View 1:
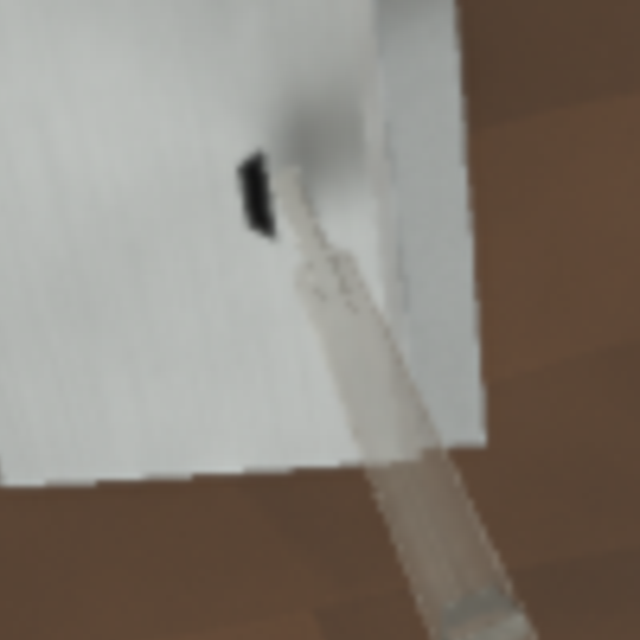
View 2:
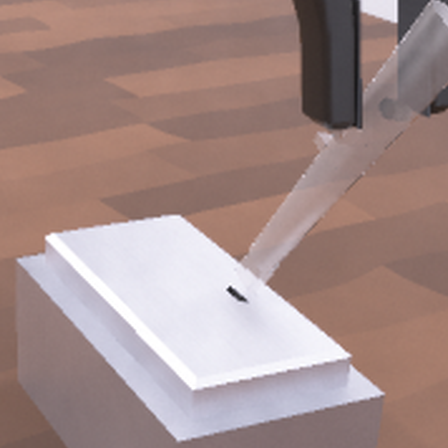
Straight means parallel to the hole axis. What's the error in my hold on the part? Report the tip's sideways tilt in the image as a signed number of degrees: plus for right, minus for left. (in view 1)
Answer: -22°

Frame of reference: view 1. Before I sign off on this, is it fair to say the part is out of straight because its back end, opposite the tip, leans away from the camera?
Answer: Yes

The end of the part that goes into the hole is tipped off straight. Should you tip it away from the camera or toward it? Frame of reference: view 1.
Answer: away

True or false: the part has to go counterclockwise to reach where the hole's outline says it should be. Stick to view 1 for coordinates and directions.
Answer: False.

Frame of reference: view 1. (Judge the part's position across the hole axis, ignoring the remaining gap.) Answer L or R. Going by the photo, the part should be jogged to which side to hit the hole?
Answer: L

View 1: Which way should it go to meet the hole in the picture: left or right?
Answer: Left

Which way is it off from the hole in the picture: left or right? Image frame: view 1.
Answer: Right

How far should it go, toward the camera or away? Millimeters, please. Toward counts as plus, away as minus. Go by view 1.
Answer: -2.2 mm

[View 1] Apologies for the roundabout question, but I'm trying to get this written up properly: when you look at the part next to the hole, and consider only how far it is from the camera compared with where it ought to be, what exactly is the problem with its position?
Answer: It's too close to the camera

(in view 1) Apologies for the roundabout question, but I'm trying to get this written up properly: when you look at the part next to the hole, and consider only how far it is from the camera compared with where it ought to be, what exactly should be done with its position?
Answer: Move it farther from the camera
